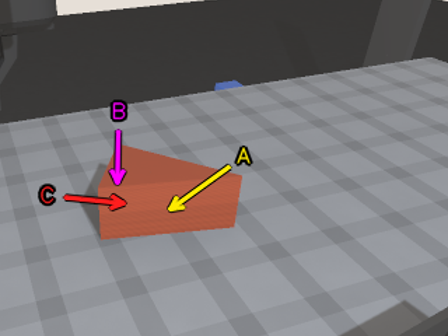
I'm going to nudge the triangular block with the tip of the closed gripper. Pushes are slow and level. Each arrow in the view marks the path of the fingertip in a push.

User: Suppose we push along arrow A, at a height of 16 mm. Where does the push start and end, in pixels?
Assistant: From [228, 167] to [170, 209]

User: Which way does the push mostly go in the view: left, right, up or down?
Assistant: left

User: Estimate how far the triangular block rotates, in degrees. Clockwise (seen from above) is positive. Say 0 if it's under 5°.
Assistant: 43
